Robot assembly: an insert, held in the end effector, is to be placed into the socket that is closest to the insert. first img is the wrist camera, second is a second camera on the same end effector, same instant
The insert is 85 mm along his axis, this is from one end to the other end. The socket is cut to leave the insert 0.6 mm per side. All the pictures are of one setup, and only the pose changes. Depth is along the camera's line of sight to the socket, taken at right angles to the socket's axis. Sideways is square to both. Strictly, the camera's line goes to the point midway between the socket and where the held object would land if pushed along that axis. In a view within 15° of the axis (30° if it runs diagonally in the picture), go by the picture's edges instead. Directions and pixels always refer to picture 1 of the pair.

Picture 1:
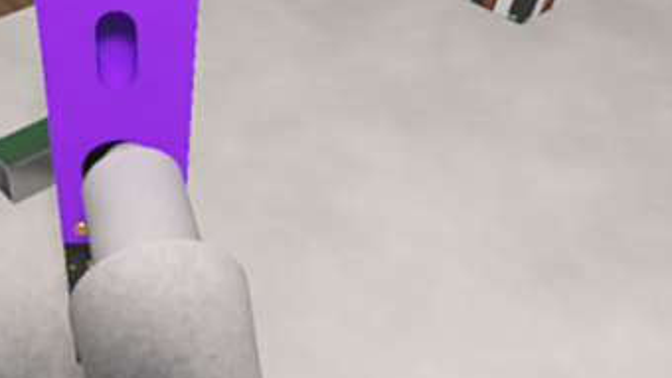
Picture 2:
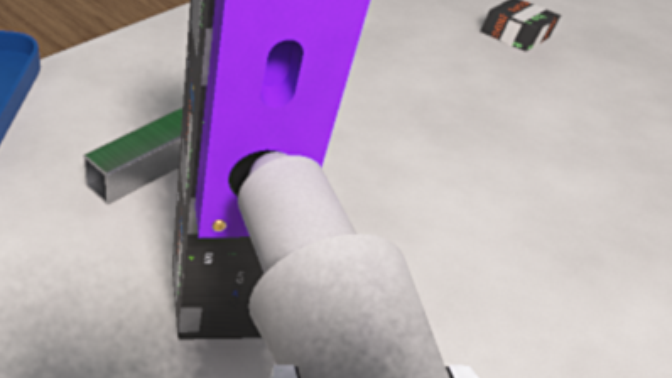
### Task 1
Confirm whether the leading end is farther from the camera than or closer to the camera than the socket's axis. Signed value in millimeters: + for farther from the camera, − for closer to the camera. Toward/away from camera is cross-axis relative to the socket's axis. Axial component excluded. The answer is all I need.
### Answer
-4

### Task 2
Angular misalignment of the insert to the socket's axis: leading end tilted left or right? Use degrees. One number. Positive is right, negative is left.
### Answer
-7
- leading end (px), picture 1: [127, 162]
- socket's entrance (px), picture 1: [119, 171]

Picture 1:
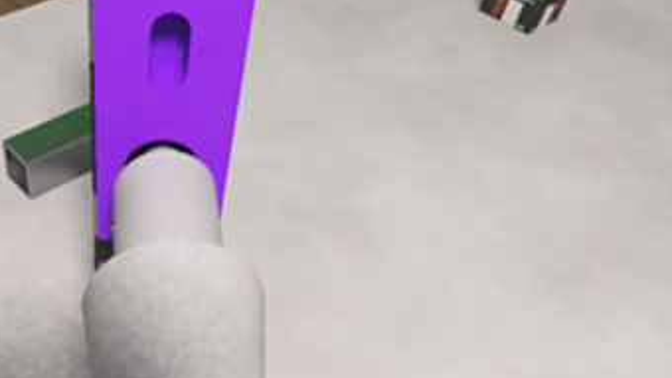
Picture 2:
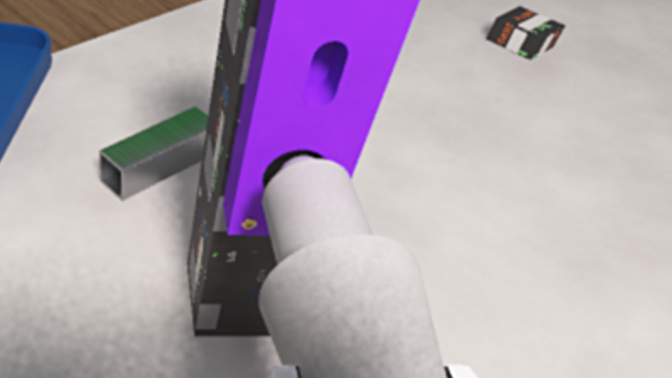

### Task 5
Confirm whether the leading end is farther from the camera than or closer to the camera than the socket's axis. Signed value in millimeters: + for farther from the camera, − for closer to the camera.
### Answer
-3

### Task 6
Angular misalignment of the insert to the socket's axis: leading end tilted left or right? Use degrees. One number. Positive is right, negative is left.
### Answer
0
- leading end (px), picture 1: [162, 167]
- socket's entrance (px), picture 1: [161, 170]

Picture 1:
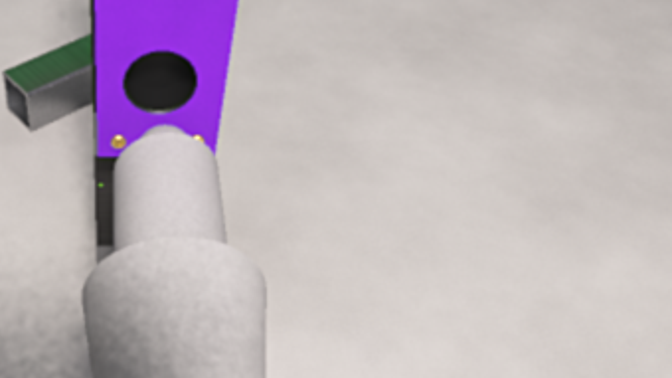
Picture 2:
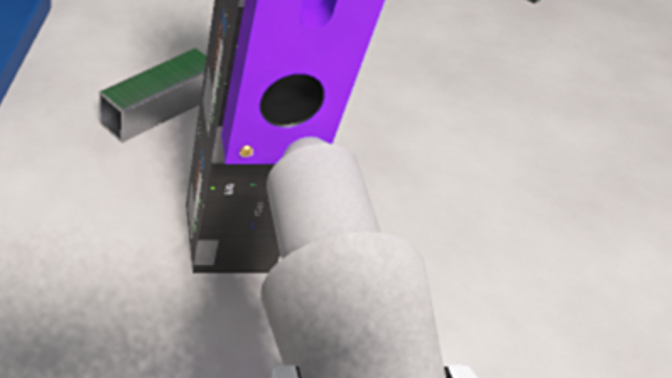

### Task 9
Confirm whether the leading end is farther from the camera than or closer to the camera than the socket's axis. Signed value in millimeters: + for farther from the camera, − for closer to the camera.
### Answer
0

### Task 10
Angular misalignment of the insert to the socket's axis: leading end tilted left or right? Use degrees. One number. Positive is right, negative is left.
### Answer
0
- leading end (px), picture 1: [163, 144]
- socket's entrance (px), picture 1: [160, 83]

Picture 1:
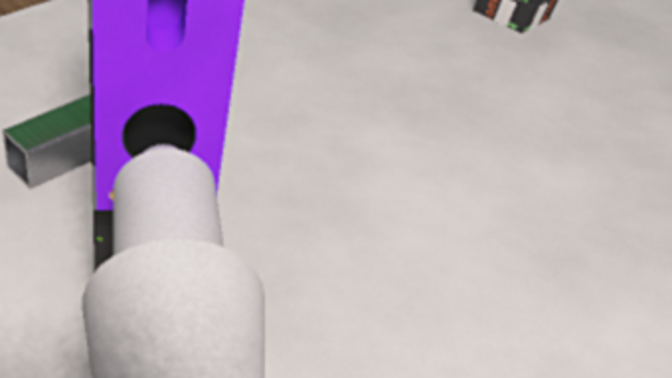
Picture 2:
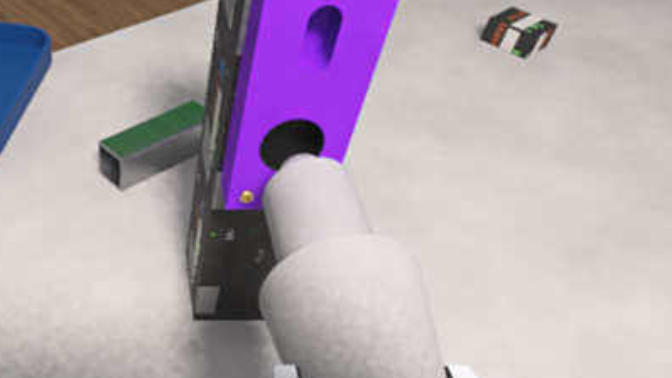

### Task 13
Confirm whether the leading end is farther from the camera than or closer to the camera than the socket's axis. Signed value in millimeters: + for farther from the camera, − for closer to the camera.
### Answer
0

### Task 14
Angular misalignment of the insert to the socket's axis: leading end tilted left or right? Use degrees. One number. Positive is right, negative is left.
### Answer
0
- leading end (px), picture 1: [162, 164]
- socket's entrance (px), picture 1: [159, 136]

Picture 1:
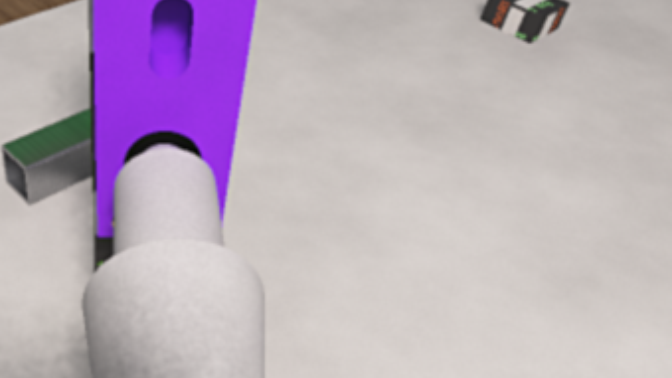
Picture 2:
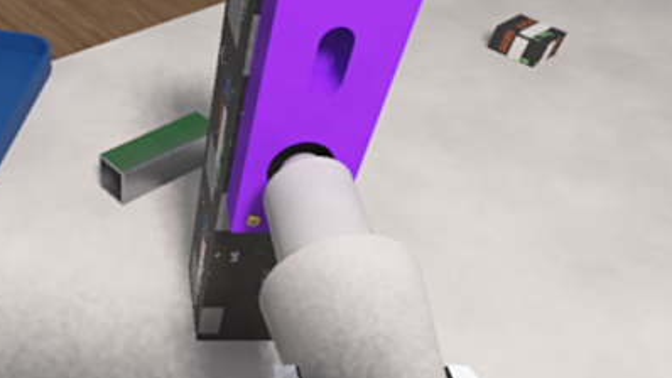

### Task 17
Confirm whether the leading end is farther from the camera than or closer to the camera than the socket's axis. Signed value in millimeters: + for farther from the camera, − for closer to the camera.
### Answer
0

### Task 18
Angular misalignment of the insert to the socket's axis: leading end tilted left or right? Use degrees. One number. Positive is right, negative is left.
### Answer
0
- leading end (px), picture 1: [162, 164]
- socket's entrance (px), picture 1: [162, 163]

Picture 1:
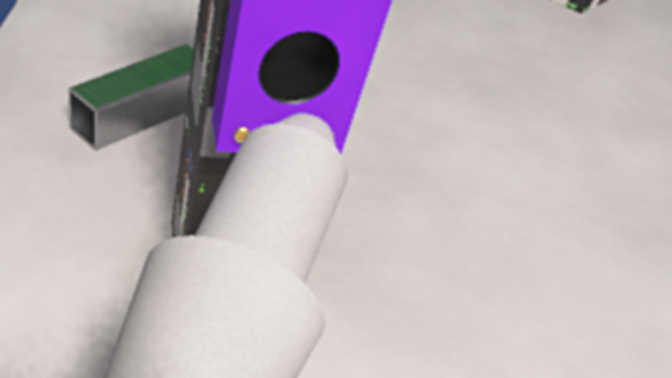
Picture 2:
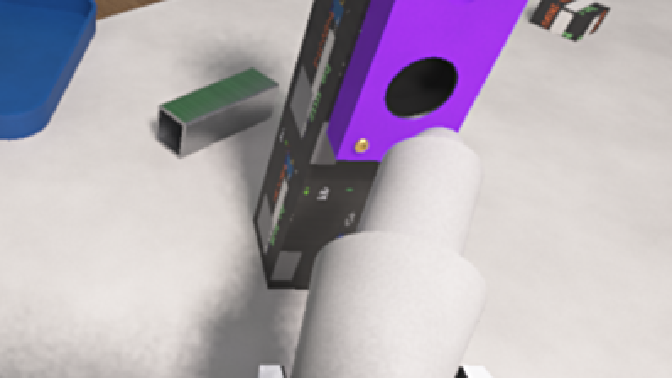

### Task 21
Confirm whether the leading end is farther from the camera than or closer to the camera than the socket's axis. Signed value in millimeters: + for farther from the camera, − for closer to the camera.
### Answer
2

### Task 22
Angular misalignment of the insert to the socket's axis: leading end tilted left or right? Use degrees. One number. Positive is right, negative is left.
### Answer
28
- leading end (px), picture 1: [306, 134]
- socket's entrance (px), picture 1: [298, 69]
